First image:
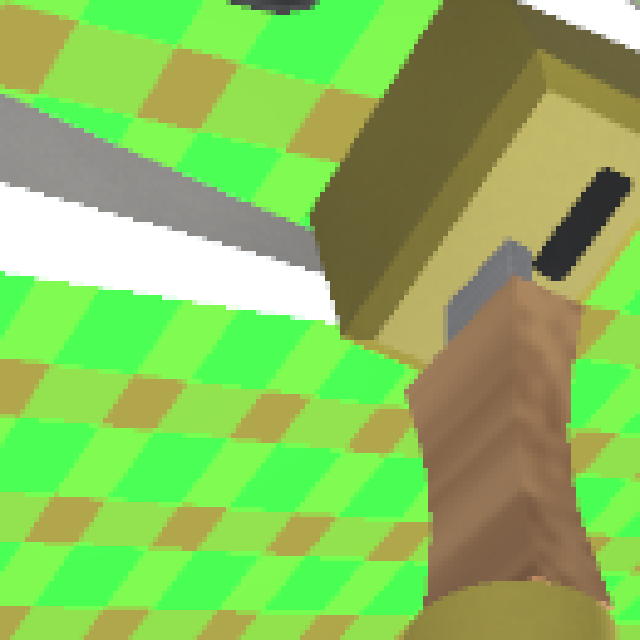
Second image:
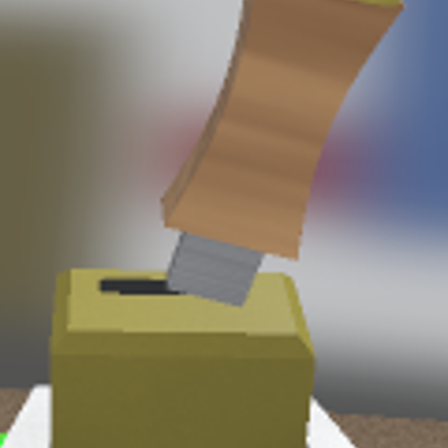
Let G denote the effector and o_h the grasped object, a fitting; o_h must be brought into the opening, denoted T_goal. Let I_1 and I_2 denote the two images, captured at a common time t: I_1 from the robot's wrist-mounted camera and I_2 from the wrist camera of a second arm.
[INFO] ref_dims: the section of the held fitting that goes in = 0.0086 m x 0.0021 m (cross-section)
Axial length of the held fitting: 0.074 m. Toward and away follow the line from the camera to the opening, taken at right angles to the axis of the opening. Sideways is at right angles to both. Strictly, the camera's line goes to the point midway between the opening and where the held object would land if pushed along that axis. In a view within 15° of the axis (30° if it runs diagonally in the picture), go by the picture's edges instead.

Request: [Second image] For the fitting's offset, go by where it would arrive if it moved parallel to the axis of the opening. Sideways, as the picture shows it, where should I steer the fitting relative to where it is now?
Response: Further left
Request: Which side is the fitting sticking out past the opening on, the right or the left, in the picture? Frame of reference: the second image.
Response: right
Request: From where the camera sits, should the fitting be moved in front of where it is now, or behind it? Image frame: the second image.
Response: behind
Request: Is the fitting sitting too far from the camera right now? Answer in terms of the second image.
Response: No
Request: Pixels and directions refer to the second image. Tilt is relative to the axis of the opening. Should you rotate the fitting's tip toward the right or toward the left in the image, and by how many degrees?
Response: Toward the right, 15°
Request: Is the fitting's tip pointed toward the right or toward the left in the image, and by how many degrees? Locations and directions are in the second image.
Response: Toward the left, 15°
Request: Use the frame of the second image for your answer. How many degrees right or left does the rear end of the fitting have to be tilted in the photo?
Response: 15° left.
